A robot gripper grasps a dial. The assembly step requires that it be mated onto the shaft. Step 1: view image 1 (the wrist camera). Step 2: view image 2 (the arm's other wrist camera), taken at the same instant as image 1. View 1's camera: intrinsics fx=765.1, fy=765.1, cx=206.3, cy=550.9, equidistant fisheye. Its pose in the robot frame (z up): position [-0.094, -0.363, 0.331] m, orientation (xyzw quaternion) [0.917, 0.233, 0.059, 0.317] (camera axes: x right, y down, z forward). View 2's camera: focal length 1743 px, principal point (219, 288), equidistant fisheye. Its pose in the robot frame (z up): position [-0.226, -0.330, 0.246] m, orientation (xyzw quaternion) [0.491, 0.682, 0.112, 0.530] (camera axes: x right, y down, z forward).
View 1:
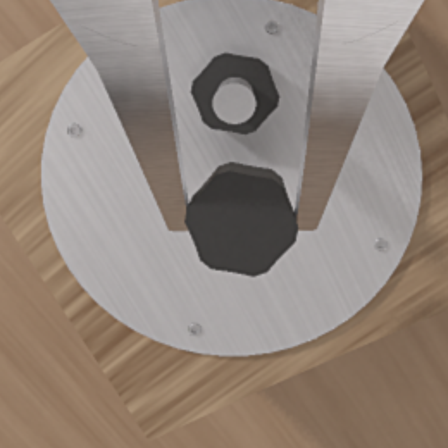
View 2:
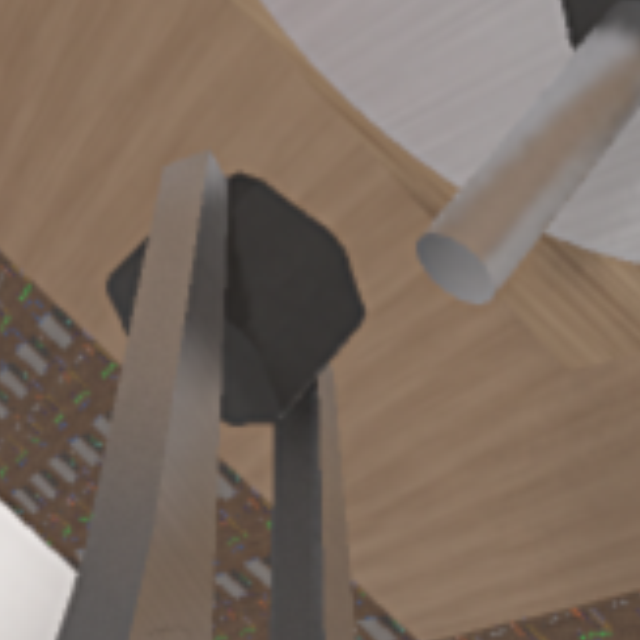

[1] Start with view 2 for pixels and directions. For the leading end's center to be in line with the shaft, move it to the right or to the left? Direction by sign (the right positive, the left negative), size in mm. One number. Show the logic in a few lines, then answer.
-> Leading end at (279, 253), shaft at (454, 268)
Gap along the axis ≈ 1.4 mm
Pushed straight on, it lands at (287, 244)
Its miss has a component of 142.5 px to the left
Scale that way ≈ 10.1 px/mm
Offset = 142.5 / 10.1 = 14.1 mm
=> +14.1

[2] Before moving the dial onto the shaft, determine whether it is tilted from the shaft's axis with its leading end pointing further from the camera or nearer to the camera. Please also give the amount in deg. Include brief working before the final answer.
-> Leading end at (279, 253)
10 mm back along its center line: (221, 318)
If it were straight, that would be at (220, 319)
The difference has a component of 1.1 px nearer to the camera
At about 3.99 px/mm, that's 1.1 / 3.99 = 0.3 mm
Its rear end leans asin(0.3 / 10) = 2° that way, so its leading end points further from the camera
=> Further, 2 degrees

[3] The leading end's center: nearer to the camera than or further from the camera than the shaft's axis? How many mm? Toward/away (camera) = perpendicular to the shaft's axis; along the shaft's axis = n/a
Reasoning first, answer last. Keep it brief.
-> Leading end at (279, 253), shaft at (454, 268)
Gap along the axis ≈ 1.4 mm
Pushed straight on, it lands at (287, 244)
Its miss has a component of 91.3 px further from the camera
Scale that way ≈ 4.8 px/mm
Offset = 91.3 / 4.8 = 19.0 mm
=> Further, 19.0 mm

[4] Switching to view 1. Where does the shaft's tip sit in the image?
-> (234, 103)

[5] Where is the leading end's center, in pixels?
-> (242, 210)

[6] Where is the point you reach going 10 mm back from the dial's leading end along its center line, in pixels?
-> (242, 219)

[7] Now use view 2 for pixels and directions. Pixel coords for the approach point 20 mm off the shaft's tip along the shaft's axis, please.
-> (330, 419)

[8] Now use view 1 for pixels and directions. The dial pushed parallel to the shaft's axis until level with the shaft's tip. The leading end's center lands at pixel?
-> (242, 209)

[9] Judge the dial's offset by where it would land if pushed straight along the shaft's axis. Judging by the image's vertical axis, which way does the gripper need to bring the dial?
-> Up

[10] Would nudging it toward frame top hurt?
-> No
